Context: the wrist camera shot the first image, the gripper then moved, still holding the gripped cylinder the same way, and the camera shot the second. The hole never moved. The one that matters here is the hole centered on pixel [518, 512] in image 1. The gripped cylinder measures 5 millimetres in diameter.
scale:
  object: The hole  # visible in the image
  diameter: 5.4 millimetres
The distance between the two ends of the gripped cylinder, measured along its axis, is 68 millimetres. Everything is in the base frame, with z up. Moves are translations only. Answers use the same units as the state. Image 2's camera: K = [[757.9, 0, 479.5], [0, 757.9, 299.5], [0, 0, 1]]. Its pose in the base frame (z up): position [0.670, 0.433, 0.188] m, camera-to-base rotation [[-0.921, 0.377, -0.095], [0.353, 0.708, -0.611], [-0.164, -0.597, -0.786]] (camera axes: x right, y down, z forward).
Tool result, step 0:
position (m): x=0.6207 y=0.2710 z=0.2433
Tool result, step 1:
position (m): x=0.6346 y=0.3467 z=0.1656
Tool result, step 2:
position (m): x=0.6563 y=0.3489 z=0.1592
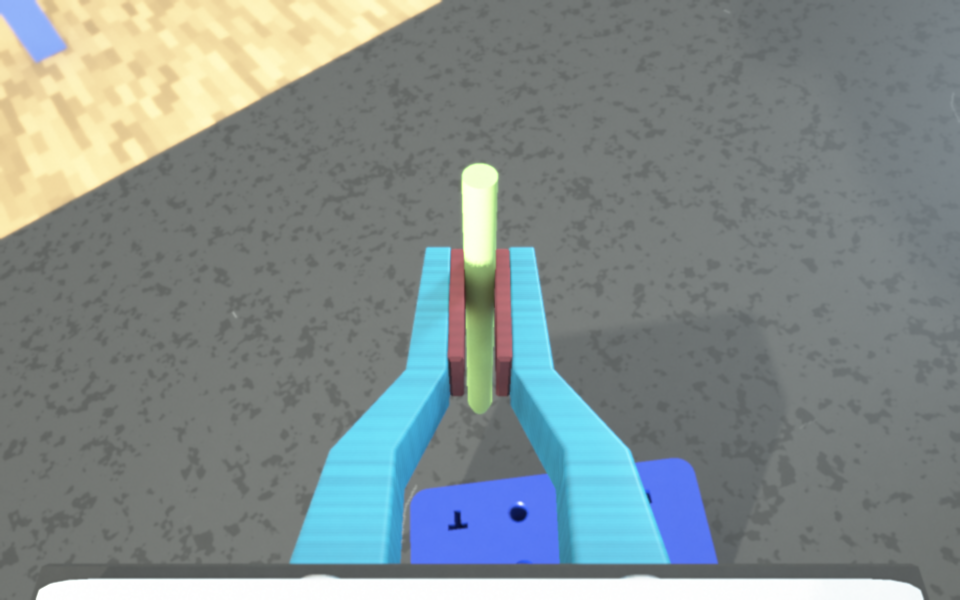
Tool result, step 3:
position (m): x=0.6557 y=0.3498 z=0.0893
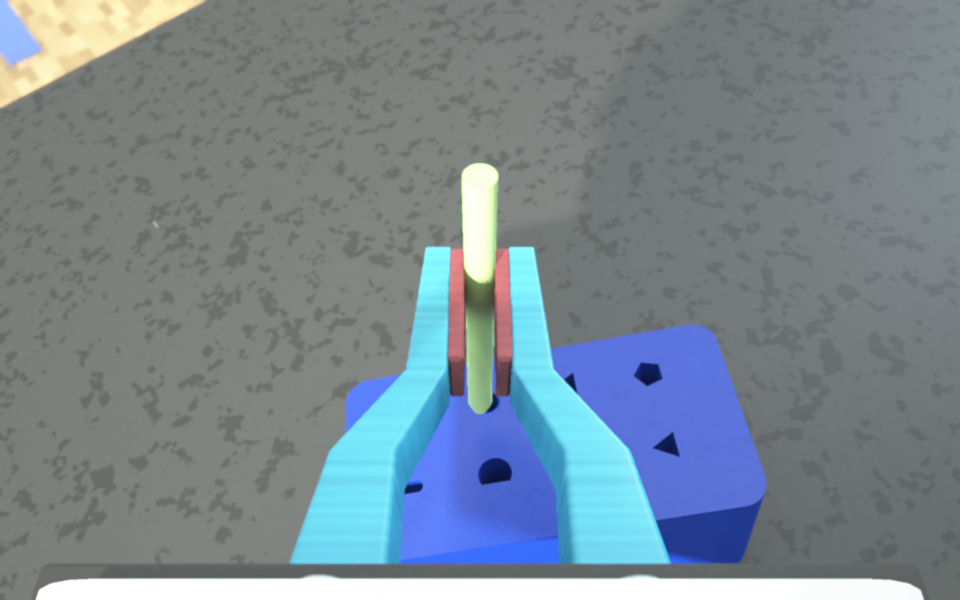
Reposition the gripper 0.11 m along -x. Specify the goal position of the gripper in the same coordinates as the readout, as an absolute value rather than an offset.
x=0.5457 y=0.3498 z=0.0893
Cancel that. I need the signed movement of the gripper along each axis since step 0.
x=0.0350 y=0.0788 z=-0.1540
